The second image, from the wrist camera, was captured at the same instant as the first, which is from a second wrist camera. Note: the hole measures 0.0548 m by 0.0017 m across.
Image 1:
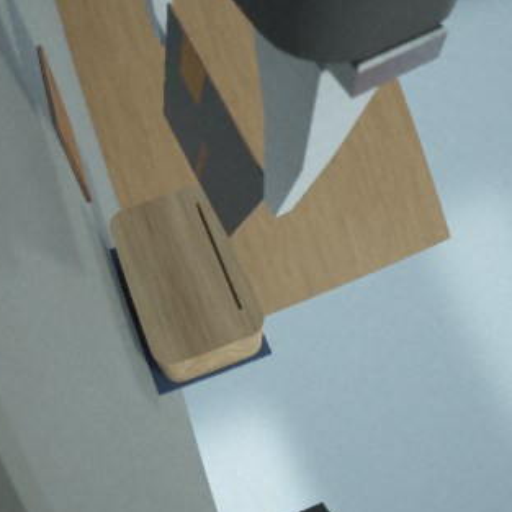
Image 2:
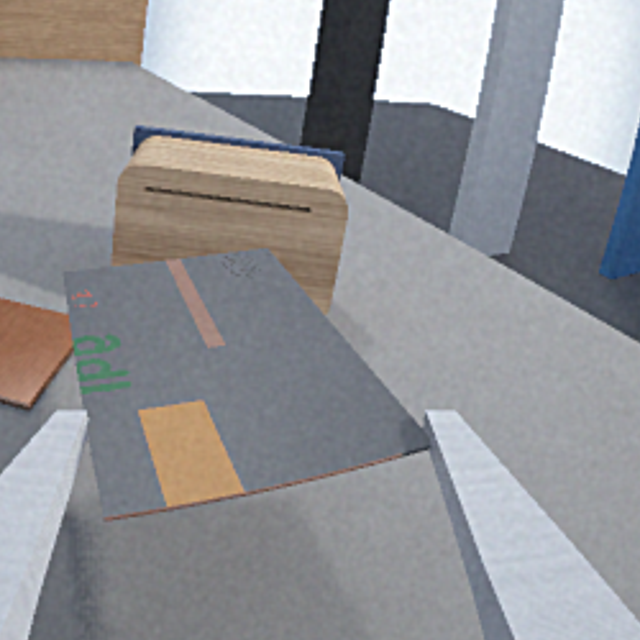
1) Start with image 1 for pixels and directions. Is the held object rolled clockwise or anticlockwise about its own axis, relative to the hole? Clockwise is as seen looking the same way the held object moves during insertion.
Anticlockwise

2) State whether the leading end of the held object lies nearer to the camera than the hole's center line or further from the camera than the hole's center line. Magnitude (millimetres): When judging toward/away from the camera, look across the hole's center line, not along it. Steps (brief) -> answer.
Image 1: tip at (195, 174), hole at (217, 254)
Image 2: tip at (167, 261), hole at (227, 199)
Let g be the gap along the axis, d the offset away from image 1's camera, and s the offset to the right in image 1
s ≈ -5.0 mm
In image 1 it looks 30.5 mm out along the axis: 0.38 g + 0.92 d + 0.02 s = 30.5
In image 2 it looks 17.6 mm out along the axis: 0.32 g - 0.24 d - 0.92 s = 17.6
Solving: g = 50.1 mm, d = 12.6 mm
Final answer: 12.6 mm further

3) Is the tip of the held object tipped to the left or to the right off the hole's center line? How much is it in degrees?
6 degrees left

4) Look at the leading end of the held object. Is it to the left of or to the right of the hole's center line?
Left

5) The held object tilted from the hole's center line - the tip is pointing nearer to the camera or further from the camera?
Further

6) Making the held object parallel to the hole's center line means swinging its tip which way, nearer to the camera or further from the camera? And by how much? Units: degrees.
17 degrees nearer

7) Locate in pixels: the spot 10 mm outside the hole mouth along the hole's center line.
(216, 245)

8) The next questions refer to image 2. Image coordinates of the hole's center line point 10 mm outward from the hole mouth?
(226, 210)

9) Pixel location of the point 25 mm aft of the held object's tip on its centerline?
(189, 306)

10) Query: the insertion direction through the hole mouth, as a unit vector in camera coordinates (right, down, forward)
[0.00, -0.29, 0.96]

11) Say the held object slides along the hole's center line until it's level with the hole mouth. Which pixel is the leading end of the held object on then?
(186, 199)

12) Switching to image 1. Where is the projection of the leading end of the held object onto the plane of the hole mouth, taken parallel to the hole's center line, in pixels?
(203, 229)
